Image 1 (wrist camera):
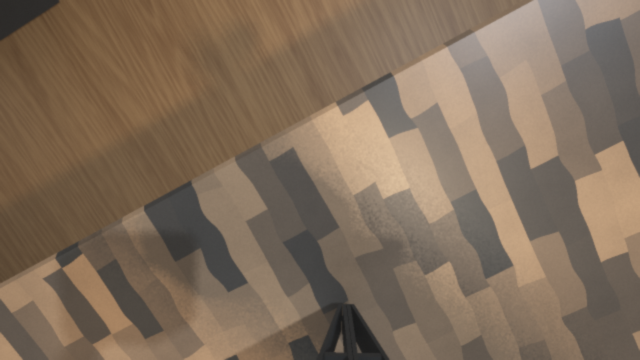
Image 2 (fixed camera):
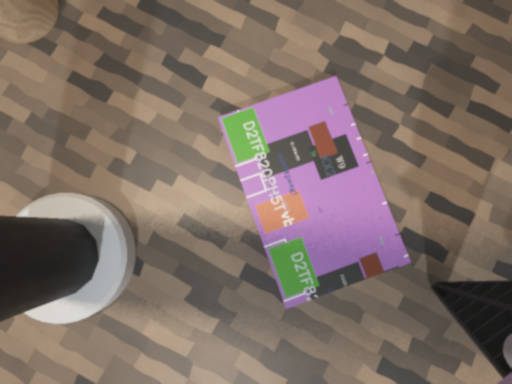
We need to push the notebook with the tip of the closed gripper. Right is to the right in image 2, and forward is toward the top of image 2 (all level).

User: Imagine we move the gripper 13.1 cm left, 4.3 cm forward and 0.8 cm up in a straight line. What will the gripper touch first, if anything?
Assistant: The notebook
